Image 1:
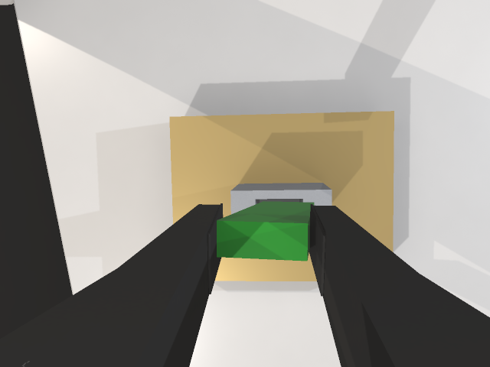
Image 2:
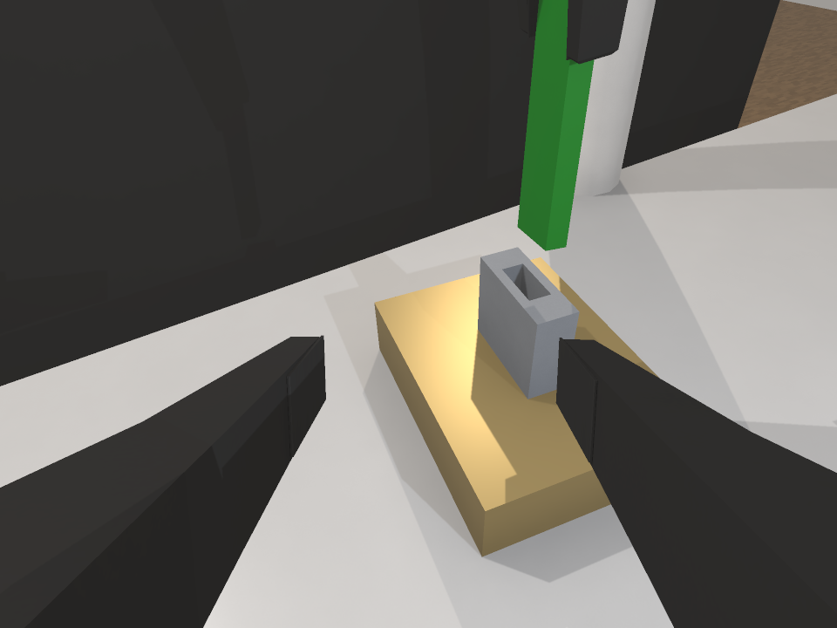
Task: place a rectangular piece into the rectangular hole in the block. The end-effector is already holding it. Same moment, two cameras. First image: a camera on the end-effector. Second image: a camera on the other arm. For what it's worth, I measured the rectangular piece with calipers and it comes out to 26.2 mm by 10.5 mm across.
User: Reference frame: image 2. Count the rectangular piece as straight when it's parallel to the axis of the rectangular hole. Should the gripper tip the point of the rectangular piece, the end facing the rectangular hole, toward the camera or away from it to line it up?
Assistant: Away from it
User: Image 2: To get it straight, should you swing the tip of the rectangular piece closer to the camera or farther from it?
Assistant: farther
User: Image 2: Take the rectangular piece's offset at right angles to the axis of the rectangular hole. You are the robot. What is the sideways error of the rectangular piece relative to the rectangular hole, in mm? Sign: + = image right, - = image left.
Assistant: +5 mm
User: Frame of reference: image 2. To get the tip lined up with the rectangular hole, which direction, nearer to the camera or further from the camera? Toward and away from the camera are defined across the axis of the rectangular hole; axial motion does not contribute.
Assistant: further
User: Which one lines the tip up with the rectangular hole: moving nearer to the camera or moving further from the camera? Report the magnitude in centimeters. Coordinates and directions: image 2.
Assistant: further, 0.3 cm
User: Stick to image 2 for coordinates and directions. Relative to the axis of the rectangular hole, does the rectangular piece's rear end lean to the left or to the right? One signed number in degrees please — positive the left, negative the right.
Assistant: 0
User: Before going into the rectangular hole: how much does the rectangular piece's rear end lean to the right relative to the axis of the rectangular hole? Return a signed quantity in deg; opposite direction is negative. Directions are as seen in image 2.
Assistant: 0
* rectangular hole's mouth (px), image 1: (279, 209)
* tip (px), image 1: (288, 211)
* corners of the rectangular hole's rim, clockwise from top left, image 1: (255, 199), (303, 198), (303, 219), (255, 219)
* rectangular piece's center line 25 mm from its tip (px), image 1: (284, 216)
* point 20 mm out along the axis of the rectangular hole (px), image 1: (279, 214)
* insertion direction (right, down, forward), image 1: [0.07, -0.08, 0.99]
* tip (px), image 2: (540, 236)
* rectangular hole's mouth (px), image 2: (525, 281)
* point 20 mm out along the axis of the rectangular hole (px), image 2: (529, 248)
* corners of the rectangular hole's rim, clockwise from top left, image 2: (501, 269), (522, 263), (551, 294), (529, 300)
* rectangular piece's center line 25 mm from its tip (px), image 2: (547, 185)
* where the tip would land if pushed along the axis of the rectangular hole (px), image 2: (535, 285)
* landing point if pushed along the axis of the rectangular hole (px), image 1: (287, 204)
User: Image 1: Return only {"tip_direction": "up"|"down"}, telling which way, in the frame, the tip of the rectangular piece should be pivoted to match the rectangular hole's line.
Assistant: {"tip_direction": "up"}
